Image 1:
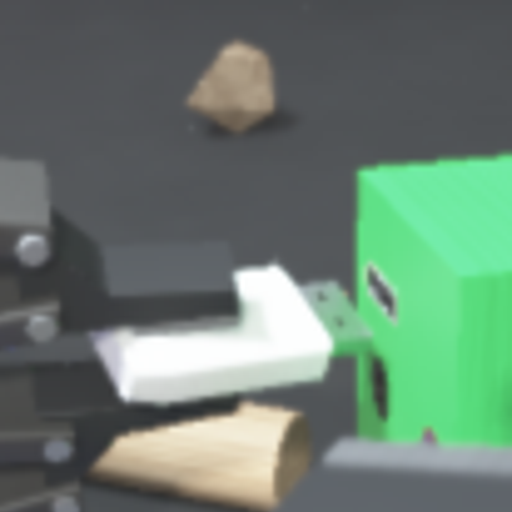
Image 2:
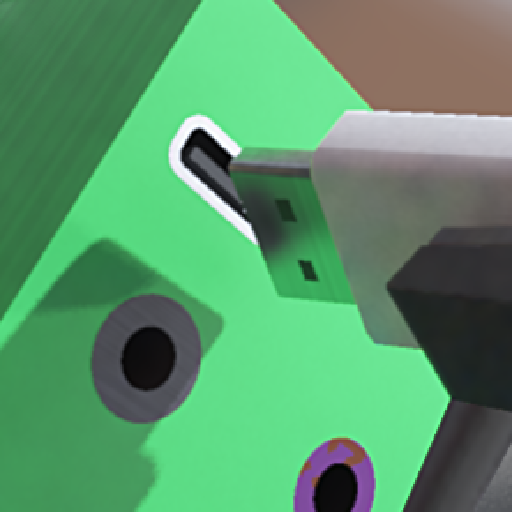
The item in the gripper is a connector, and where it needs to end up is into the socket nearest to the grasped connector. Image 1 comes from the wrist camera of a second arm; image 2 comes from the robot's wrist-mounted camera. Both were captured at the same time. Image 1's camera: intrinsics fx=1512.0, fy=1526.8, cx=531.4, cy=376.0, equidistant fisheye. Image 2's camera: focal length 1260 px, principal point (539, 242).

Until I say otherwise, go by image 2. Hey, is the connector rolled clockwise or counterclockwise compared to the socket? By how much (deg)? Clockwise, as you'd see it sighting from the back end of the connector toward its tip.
18 deg clockwise

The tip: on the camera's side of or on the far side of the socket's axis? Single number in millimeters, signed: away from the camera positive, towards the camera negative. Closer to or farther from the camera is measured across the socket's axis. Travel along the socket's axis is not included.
-2.2

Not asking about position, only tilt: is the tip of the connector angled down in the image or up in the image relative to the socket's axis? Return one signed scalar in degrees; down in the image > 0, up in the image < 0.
-4

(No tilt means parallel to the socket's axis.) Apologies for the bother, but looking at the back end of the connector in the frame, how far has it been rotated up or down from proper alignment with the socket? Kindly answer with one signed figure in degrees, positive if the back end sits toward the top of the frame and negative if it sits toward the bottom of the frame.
-4°

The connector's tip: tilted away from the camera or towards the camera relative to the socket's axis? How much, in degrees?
15 deg towards

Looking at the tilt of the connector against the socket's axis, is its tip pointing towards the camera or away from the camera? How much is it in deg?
15 deg towards

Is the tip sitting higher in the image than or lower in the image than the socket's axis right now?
Lower

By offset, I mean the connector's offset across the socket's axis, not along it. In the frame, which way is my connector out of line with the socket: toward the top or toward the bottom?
bottom
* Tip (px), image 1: (351, 315)
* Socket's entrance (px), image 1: (381, 292)
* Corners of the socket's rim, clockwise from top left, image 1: (368, 264), (395, 297), (395, 321), (368, 287)
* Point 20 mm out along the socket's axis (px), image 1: (271, 304)
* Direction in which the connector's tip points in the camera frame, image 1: [0.79, -0.13, 0.60]
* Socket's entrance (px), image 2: (242, 191)
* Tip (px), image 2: (262, 223)
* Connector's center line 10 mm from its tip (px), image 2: (355, 231)
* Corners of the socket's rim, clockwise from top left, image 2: (196, 120), (303, 221), (284, 257), (173, 158)
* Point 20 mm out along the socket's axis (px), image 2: (390, 189)
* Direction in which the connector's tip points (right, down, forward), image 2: [-0.93, -0.07, 0.37]
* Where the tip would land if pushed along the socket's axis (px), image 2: (224, 223)
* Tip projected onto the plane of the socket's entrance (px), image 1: (381, 312)

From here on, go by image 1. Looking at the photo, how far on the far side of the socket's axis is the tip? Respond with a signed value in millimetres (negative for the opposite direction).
1.5

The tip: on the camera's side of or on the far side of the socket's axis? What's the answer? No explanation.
Far side

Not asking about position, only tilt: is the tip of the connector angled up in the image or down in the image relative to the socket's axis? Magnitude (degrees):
1 deg up
